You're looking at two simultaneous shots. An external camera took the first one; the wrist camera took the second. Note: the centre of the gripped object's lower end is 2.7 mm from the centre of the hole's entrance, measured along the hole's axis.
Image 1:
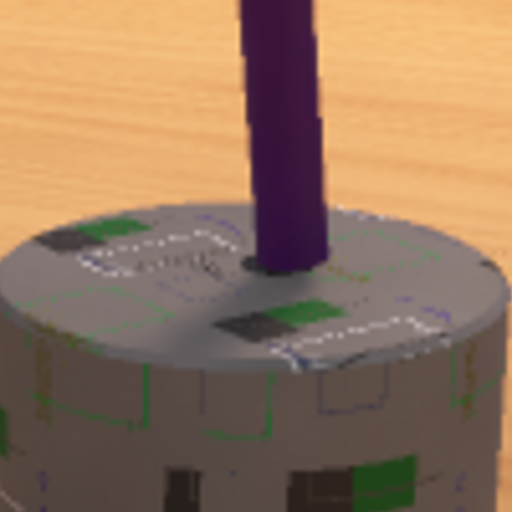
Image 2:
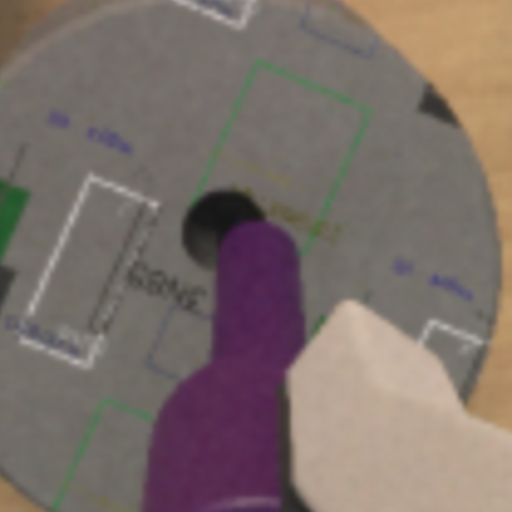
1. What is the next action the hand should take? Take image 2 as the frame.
Tilt the gripped object's rear end 4 deg to the right and 5 deg nearer to the camera, pivoting on its leading end. Shift the gripped object 3.7 mm to the left and 3.9 mm nearer to the camera. Then push it straight in.
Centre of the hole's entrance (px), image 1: (277, 264)
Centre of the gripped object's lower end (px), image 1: (293, 257)
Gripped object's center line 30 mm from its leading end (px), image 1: (280, 68)
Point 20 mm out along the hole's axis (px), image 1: (281, 138)
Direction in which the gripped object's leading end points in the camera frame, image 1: [0.13, 0.90, 0.42]
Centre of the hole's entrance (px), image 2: (224, 231)
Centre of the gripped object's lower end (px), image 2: (258, 260)
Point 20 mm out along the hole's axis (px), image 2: (231, 275)
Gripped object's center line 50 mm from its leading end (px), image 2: (258, 446)
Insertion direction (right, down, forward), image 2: [-0.06, -0.12, 0.99]
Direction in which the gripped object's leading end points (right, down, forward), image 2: [0.00, -0.21, 0.98]
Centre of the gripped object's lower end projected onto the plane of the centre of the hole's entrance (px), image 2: (257, 254)
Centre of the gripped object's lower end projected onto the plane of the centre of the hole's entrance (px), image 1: (292, 274)
